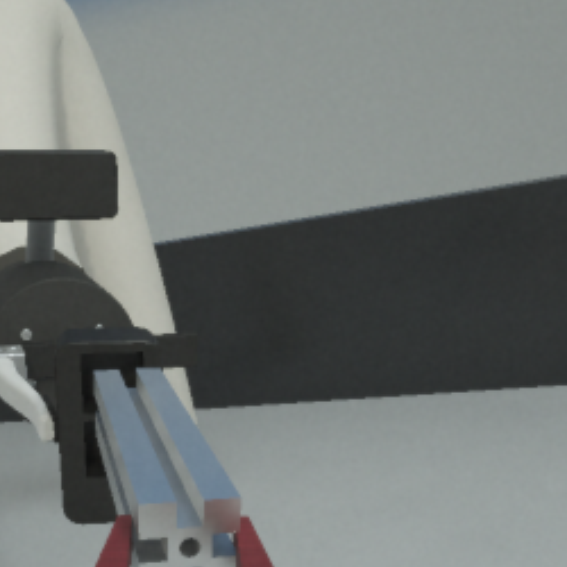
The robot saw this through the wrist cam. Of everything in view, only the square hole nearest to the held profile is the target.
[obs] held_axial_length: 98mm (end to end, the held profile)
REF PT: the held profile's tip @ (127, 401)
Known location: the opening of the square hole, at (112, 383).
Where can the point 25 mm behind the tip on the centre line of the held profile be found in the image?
(138, 427)
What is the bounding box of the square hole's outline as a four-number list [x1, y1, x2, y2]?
[80, 351, 144, 414]
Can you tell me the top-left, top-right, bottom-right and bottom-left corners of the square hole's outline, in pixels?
(80, 353), (143, 351), (144, 411), (83, 414)
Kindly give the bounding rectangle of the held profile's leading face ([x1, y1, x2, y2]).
[93, 368, 160, 434]
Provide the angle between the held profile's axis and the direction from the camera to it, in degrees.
18
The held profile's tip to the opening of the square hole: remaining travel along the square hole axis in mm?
Unclear from this far: probably 19 to 48 mm. A closer look would help.
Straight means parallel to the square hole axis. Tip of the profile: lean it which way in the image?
Right
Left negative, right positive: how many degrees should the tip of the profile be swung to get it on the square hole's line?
4°
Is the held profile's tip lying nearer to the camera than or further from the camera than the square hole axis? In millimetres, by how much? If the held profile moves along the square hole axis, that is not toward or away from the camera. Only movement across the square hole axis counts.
2 mm nearer
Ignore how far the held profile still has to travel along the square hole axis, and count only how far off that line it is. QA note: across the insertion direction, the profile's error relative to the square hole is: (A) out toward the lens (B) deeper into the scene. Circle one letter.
A
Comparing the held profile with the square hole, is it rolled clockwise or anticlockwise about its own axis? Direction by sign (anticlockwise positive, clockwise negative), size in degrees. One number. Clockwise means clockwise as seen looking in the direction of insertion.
0
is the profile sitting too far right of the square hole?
yes
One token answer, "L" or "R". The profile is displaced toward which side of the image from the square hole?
R
